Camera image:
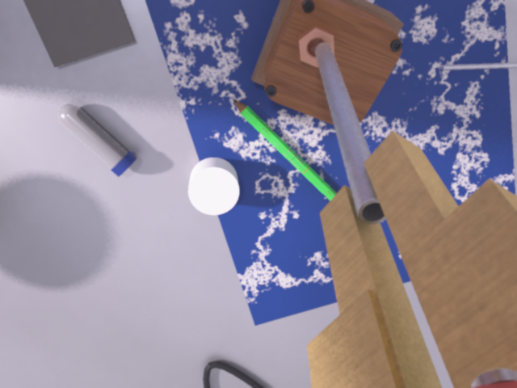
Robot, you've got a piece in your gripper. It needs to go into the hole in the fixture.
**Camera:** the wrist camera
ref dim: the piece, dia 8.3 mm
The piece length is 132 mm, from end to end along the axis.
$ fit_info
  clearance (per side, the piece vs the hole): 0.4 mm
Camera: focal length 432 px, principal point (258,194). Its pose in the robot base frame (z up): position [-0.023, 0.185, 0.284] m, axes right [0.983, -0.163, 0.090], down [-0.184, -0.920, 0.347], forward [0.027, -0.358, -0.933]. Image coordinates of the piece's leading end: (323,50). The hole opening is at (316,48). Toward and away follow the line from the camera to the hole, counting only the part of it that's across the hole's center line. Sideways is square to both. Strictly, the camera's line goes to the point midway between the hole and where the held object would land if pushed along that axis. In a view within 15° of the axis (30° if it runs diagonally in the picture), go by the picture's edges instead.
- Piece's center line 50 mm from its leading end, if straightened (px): (337,87)
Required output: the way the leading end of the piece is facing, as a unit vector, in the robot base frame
[0.15, 0.23, -0.96]
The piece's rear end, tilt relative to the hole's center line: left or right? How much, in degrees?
Left, 1 deg
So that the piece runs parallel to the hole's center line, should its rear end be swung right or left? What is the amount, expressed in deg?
Right, 1 deg
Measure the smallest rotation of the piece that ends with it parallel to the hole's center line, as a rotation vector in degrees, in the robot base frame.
[-1, 1, 0]
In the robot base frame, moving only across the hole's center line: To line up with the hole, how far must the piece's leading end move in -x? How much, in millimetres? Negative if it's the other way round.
3
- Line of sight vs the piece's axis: 18 deg
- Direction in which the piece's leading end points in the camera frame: [0.03, -0.58, 0.82]
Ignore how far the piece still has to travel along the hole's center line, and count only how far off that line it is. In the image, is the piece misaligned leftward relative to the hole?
No
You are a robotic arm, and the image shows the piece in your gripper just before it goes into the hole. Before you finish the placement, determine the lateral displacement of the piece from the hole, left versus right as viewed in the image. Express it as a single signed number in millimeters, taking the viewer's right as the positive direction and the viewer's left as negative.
+3 mm
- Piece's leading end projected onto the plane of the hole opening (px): (322,47)
